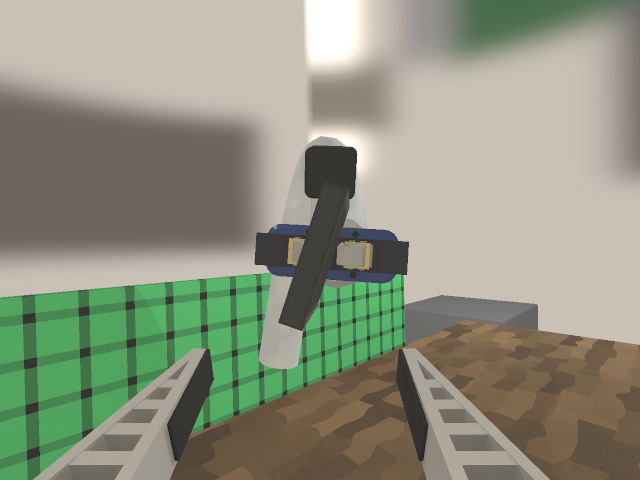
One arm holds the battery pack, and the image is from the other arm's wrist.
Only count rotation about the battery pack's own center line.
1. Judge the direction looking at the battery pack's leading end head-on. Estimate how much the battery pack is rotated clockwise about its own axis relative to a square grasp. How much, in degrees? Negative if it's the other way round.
14
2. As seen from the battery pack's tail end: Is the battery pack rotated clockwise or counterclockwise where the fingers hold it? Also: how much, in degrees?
14° counterclockwise
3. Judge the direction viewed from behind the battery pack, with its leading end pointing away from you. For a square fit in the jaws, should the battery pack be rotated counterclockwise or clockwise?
clockwise
